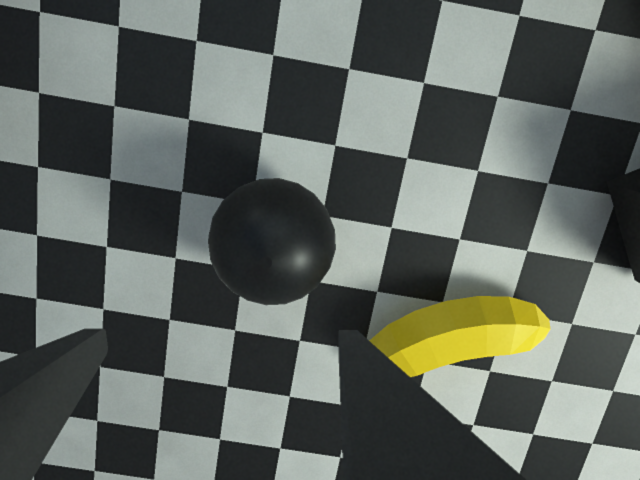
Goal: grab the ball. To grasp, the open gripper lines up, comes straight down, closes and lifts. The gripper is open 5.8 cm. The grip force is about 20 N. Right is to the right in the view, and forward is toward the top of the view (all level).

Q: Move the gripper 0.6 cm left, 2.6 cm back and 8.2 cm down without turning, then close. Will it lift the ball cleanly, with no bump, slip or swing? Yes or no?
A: No

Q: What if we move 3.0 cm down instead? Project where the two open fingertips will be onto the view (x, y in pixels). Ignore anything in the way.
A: [147, 292] and [335, 293]

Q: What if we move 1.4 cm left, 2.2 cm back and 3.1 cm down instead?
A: [112, 354] and [291, 355]

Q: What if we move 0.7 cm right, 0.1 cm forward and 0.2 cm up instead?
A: [129, 340] and [365, 341]
